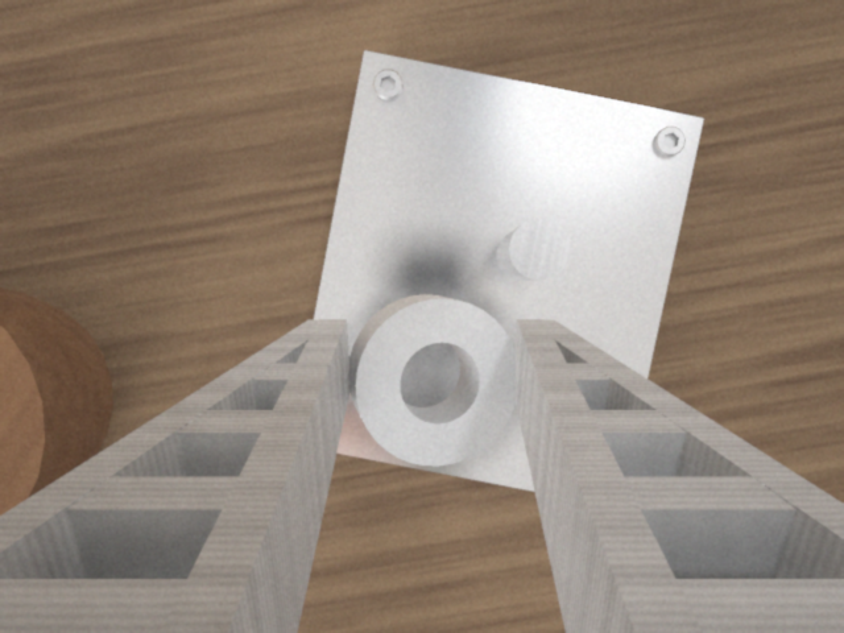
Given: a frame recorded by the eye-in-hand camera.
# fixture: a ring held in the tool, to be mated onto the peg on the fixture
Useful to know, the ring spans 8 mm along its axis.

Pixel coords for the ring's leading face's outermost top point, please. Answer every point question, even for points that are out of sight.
(425, 294)
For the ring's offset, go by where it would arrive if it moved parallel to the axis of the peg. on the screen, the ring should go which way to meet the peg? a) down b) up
b
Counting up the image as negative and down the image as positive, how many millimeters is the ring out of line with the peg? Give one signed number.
+16.7 mm
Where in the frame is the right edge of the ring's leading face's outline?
(496, 367)
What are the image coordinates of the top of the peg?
(539, 249)
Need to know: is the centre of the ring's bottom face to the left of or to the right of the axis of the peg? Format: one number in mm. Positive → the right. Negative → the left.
-17.3
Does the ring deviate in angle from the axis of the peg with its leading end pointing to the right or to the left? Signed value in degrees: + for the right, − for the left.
-15
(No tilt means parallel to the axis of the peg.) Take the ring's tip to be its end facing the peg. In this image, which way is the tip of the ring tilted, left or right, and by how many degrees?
Left, 15 degrees
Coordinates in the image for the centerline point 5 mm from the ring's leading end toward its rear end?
(434, 378)
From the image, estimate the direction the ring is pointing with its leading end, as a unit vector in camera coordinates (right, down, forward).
[-0.25, -0.10, 0.96]
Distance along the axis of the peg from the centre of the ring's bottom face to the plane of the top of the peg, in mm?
Hard to tell from nearly end-on: roughly 5 to 16 mm. A side view would settle it.
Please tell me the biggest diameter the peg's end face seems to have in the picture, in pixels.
62 px
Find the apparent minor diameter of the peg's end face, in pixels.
61 px
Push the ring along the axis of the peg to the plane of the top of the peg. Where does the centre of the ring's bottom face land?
(425, 359)
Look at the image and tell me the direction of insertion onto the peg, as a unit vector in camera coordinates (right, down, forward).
[0.00, -0.05, 1.00]
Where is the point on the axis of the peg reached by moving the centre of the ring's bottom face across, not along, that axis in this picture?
(556, 243)
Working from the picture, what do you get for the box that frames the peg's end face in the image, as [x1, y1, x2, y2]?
[509, 218, 570, 279]
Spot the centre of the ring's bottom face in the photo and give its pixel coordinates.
(424, 370)
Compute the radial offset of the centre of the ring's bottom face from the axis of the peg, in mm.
24.0 mm
